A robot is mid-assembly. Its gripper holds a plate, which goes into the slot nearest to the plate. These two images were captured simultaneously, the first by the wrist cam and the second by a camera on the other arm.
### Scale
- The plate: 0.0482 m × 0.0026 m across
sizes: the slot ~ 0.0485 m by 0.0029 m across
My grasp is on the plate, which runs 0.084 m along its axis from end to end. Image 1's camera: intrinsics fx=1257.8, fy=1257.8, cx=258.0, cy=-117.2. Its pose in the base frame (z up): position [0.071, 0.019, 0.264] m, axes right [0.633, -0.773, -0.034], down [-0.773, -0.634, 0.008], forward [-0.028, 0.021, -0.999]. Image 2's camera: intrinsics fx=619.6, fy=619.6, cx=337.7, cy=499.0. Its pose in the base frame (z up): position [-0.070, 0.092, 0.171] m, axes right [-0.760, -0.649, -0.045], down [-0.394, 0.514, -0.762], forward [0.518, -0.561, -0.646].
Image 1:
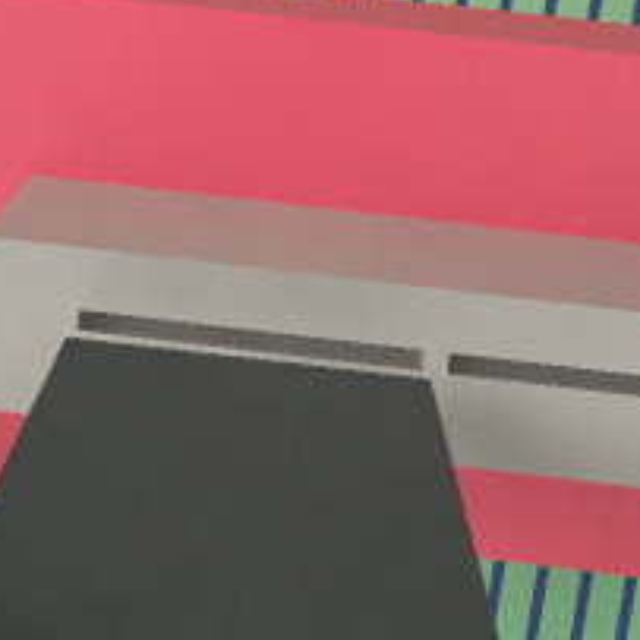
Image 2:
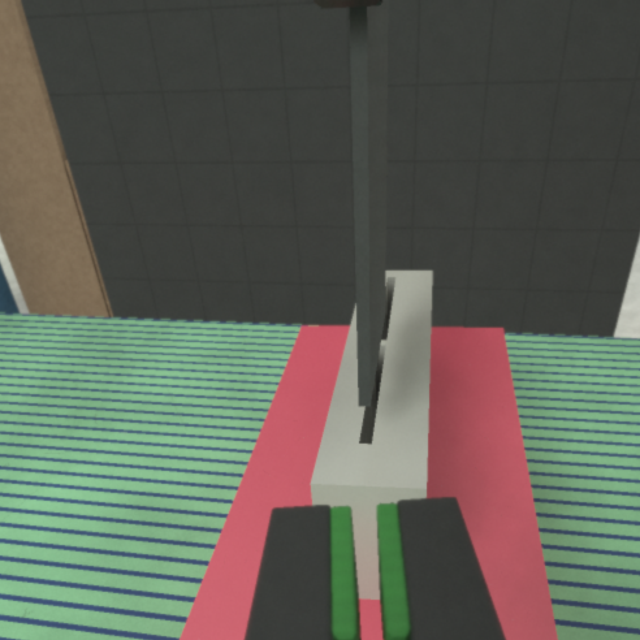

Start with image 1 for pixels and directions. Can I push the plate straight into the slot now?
Yes. It's lined up and straight, so guide it straight in.

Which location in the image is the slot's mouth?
(250, 340)

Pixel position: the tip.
(246, 366)

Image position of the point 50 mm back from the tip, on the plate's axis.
(225, 582)

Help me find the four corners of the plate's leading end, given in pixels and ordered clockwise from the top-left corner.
(66, 335), (430, 377), (428, 397), (64, 355)

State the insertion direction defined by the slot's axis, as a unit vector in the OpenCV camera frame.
[0.03, -0.01, 1.00]

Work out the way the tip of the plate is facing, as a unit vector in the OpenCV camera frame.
[0.03, -0.01, 1.00]

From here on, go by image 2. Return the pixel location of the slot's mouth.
(374, 388)

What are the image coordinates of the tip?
(373, 355)

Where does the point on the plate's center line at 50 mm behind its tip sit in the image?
(372, 118)

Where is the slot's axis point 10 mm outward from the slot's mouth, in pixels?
(373, 352)

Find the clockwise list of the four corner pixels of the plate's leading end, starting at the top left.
(376, 314), (385, 314), (370, 407), (358, 406)

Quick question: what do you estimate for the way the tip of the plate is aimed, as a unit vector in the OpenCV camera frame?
[0.04, 0.77, 0.64]

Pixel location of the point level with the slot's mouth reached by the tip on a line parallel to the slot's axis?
(373, 389)

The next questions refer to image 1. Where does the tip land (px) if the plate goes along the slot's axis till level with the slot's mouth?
(249, 339)
